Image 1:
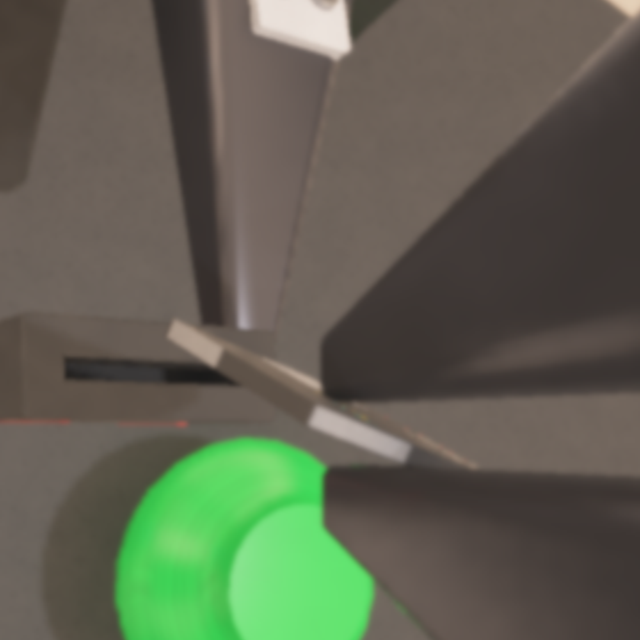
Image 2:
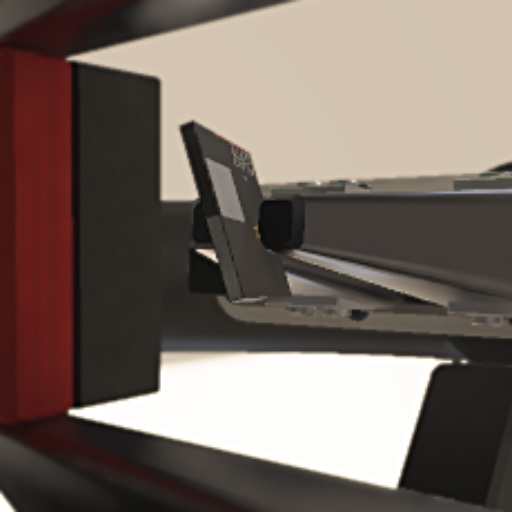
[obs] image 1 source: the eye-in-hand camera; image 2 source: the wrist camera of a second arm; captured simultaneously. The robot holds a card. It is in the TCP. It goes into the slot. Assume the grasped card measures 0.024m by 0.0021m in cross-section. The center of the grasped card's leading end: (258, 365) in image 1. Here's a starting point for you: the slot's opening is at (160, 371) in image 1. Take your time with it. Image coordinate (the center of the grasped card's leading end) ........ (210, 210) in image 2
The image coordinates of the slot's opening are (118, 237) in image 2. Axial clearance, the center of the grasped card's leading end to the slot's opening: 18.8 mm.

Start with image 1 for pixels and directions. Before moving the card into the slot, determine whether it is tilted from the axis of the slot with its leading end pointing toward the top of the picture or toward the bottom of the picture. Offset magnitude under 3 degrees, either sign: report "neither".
Up
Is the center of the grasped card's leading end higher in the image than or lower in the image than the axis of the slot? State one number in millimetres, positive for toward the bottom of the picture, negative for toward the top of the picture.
0
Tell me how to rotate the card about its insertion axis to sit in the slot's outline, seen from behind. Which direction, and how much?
Counterclockwise, 17.8 degrees
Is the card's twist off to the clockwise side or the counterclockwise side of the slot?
clockwise
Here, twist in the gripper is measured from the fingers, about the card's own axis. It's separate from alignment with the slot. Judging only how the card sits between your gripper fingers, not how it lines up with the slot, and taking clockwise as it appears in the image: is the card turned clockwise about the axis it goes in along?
Yes
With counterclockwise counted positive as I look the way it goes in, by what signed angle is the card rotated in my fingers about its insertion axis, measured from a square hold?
-18.3°
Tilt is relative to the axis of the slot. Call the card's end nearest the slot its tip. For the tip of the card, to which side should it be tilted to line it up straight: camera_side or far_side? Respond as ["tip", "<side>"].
["tip", "camera_side"]
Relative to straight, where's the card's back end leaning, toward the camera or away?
It's leaning toward the camera.
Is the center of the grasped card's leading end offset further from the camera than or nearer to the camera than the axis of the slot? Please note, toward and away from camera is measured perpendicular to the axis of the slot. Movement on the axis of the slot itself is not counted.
Further
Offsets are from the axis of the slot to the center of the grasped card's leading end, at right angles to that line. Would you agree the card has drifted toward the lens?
No
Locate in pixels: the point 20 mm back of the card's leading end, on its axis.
(346, 417)
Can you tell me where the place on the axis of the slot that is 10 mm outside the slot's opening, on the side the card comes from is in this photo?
(196, 367)
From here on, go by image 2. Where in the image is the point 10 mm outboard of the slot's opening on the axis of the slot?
(170, 236)
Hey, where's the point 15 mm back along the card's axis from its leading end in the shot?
(239, 218)
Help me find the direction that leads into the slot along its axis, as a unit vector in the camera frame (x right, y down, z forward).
[-0.69, 0.05, -0.72]
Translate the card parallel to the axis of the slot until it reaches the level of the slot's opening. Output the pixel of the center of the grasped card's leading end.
(117, 207)
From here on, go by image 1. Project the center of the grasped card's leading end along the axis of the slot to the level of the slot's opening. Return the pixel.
(184, 373)
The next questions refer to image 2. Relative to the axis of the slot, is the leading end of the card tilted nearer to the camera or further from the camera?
Nearer
